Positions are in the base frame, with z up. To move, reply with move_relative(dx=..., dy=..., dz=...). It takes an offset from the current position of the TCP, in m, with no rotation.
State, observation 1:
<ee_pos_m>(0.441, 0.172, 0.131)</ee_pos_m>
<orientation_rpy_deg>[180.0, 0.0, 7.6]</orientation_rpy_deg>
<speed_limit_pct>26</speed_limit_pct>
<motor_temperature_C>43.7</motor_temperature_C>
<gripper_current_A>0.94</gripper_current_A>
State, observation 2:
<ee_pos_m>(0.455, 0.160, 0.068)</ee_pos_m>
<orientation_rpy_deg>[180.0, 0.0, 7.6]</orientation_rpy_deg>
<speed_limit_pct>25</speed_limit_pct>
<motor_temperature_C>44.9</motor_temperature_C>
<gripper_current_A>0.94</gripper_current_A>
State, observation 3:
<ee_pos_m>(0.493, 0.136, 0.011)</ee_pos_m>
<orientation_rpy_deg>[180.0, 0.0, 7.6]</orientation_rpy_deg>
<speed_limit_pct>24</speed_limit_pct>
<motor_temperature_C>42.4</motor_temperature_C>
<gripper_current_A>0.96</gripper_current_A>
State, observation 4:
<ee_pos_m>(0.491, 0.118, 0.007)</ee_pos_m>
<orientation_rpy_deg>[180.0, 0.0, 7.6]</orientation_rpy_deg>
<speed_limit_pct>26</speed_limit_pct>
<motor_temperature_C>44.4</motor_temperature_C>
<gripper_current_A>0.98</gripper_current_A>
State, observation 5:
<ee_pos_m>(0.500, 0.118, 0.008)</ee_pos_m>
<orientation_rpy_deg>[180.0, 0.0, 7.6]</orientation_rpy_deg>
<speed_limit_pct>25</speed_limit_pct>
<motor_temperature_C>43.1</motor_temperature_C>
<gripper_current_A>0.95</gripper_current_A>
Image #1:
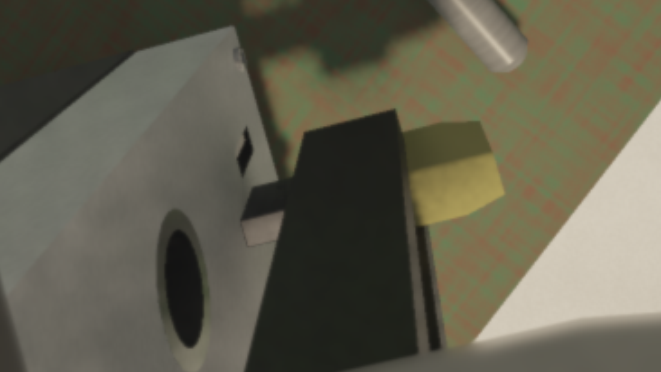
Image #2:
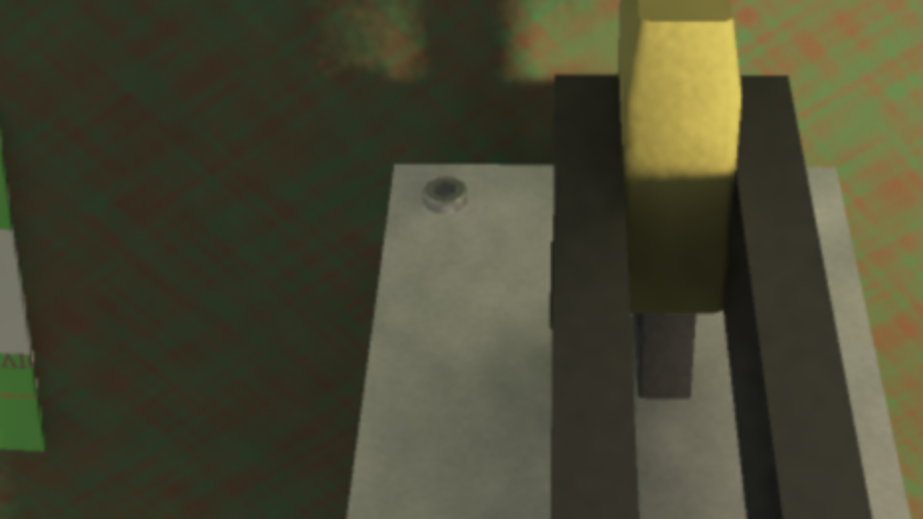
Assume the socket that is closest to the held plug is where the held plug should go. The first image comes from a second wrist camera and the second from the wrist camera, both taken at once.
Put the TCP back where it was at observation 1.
move_relative(dx=-0.059, dy=0.054, dz=0.123)
